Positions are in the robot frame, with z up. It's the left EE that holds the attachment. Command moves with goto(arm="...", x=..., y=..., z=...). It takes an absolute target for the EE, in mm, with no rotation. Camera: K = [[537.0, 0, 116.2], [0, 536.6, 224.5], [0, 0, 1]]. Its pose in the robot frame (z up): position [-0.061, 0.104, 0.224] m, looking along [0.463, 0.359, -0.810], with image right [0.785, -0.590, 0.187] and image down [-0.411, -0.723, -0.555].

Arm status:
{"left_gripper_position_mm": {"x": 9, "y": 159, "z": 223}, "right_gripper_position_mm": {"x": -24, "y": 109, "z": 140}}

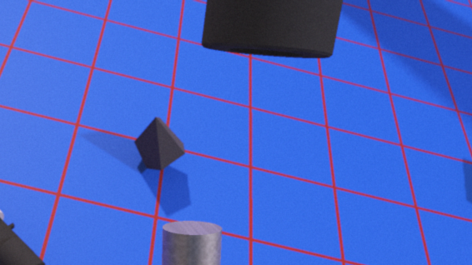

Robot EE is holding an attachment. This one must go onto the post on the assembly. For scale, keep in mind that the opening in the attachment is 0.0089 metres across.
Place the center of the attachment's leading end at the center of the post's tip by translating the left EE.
goto(arm="left", x=-1, y=151, z=202)
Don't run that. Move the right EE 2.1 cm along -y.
goto(arm="right", x=-24, y=88, z=140)
